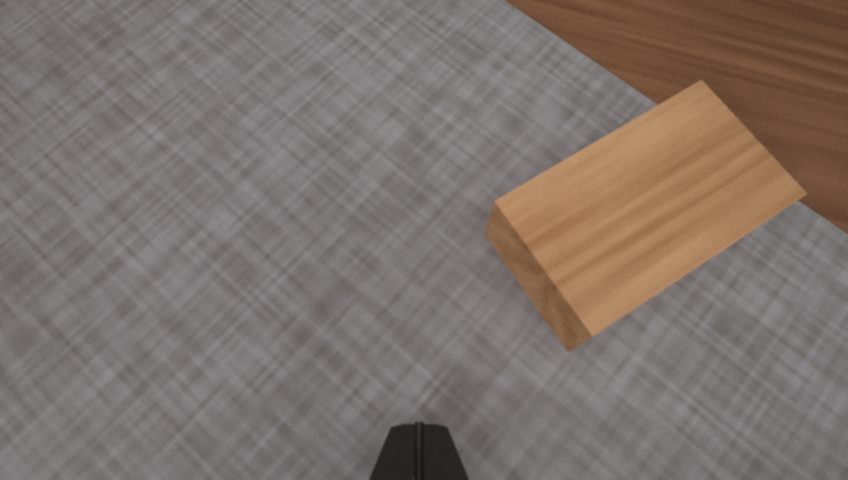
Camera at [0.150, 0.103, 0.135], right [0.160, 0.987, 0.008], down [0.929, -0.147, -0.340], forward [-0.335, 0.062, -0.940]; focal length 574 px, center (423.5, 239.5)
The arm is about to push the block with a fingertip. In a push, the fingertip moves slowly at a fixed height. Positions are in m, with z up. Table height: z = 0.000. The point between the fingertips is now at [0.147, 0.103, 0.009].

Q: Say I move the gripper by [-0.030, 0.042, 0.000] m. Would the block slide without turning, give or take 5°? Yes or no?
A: Yes
